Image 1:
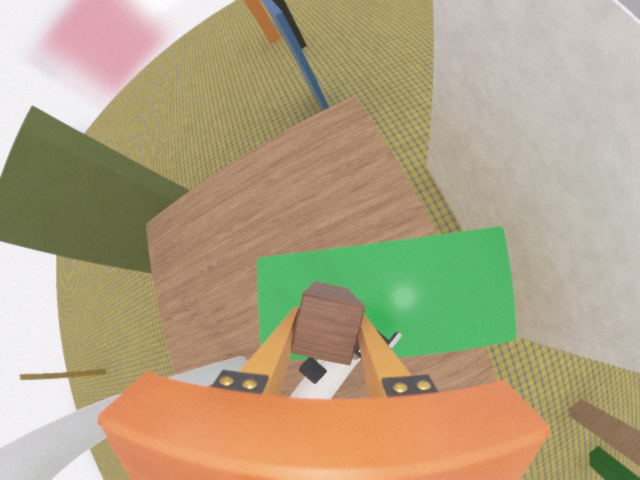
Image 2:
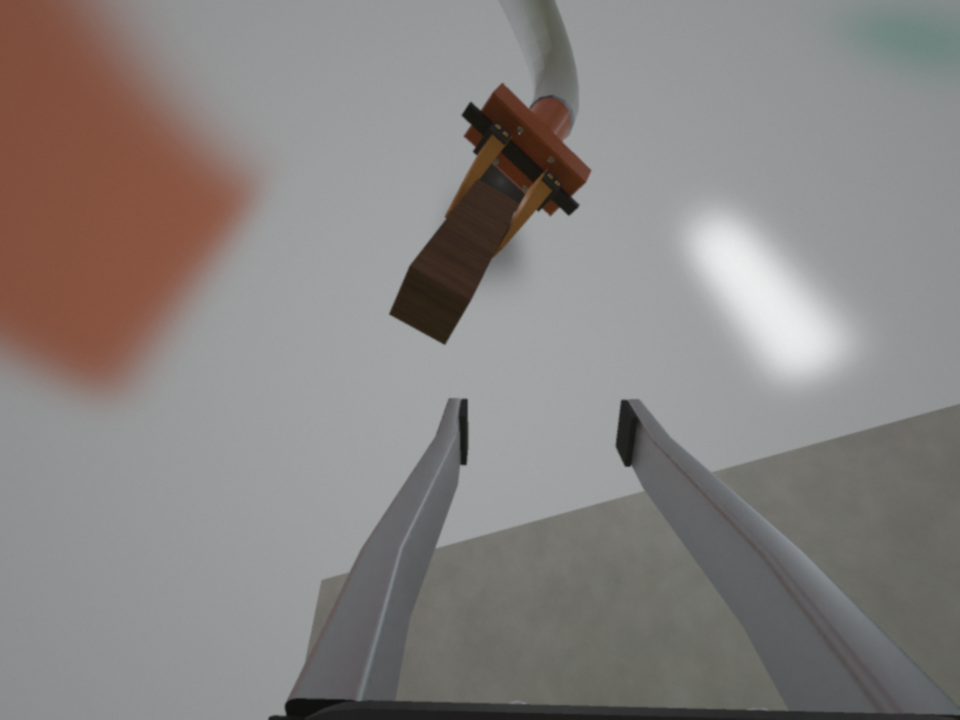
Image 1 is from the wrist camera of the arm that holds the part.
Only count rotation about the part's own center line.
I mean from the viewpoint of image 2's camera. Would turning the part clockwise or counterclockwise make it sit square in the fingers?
clockwise
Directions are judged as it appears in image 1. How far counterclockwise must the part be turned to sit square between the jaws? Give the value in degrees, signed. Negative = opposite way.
12
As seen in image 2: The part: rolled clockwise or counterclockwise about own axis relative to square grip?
counterclockwise
